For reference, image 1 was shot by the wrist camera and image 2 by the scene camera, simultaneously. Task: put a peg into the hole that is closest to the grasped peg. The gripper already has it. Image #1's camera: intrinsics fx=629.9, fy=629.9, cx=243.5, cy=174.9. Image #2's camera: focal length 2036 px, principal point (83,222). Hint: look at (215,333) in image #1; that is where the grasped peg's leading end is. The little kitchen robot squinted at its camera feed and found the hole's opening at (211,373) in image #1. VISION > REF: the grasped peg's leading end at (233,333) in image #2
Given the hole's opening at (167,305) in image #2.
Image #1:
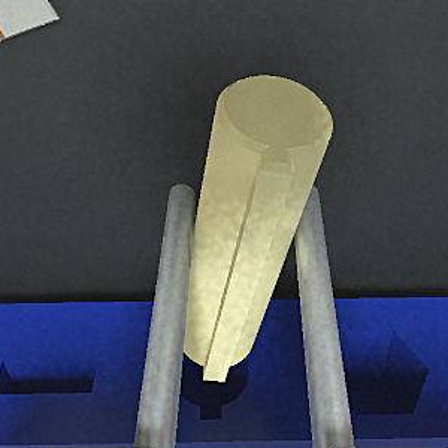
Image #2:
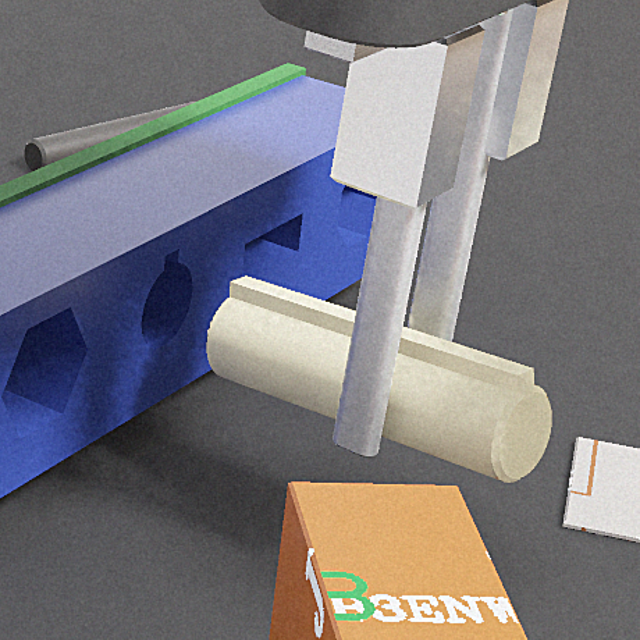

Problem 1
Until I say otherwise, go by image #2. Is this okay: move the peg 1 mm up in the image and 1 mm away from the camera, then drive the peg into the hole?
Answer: Not yet. Swing the peg's back end 11 deg away from the camera, pivoting on its tip. Then make that move, and slide it straight in.
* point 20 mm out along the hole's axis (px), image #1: (209,331)
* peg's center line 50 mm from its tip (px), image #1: (247,216)
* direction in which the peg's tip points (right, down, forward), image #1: [-0.17, 0.66, 0.73]
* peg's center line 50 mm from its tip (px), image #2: (408,394)
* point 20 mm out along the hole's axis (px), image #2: (238,332)
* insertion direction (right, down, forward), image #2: [-0.80, -0.29, 0.53]
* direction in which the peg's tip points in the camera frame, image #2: [-0.69, -0.22, 0.68]
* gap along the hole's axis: 19 mm
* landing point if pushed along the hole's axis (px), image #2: (163,307)
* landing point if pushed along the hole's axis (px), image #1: (217,373)
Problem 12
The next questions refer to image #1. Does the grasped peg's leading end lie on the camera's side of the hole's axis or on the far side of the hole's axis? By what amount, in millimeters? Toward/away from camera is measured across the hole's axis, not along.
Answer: 0 mm
